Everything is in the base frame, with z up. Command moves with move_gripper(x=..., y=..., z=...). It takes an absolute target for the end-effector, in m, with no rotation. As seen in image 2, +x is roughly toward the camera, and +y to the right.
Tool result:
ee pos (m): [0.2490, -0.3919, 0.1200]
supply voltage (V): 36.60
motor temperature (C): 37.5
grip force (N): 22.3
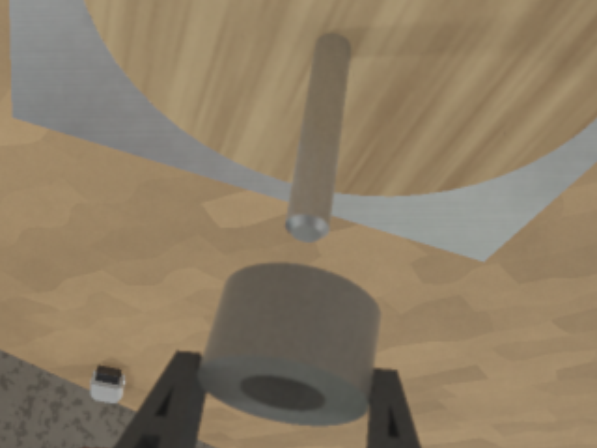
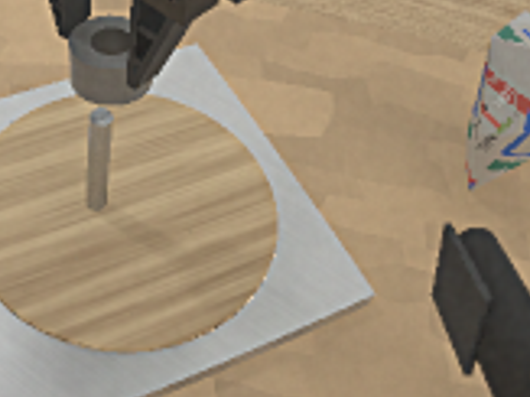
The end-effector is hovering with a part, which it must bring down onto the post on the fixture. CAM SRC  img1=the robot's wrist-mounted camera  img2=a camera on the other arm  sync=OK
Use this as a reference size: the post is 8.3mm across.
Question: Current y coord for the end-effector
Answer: -0.3919
